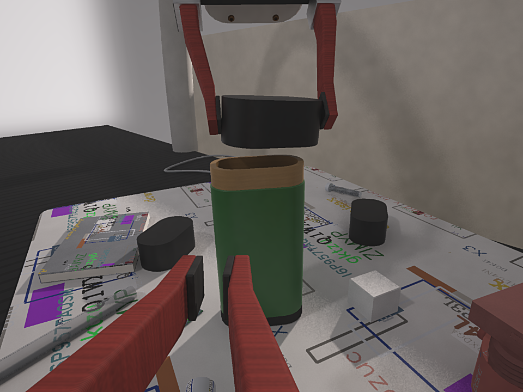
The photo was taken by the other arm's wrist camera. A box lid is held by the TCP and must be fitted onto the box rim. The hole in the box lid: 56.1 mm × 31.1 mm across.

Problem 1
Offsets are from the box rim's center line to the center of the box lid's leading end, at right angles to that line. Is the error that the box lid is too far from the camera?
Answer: Yes

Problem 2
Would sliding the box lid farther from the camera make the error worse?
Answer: Yes

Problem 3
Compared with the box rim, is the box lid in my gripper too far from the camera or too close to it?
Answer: It's too far from the camera.

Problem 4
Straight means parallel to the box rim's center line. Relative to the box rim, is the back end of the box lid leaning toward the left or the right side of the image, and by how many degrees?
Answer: Toward the right side, 4 degrees

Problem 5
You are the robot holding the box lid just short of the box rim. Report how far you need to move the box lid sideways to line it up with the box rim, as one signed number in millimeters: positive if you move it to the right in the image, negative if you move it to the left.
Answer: -8.4 mm

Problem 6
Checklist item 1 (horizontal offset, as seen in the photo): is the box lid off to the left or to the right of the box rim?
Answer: Right

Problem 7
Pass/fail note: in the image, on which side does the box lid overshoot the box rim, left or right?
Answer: Right
